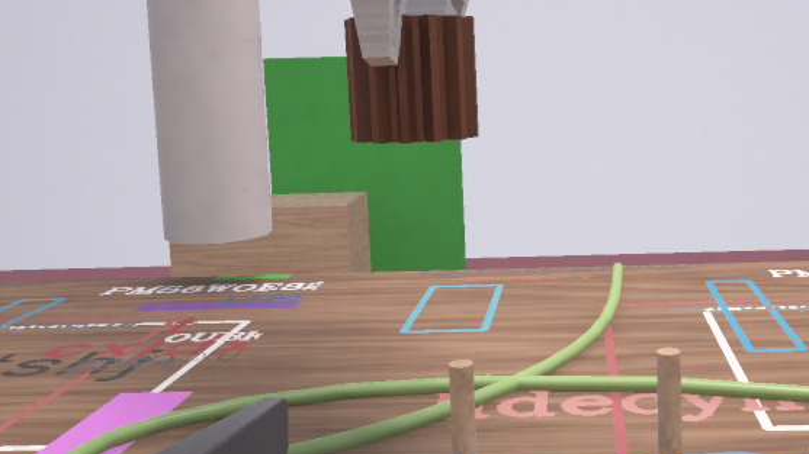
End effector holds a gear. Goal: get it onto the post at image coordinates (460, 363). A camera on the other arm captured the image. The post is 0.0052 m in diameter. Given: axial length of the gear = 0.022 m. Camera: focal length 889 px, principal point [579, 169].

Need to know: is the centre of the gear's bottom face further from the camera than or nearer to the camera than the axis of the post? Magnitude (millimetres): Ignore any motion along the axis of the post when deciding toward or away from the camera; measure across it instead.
16 mm nearer
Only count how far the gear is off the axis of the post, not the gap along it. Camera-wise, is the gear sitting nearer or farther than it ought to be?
nearer
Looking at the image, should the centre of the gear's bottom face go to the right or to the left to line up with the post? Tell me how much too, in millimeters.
7 mm right
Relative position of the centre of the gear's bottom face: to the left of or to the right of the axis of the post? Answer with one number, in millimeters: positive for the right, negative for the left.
-7
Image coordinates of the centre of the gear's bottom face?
[416, 138]
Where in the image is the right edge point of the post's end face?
[473, 362]
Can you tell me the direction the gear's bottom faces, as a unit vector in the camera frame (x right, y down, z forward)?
[0.03, 0.99, 0.11]
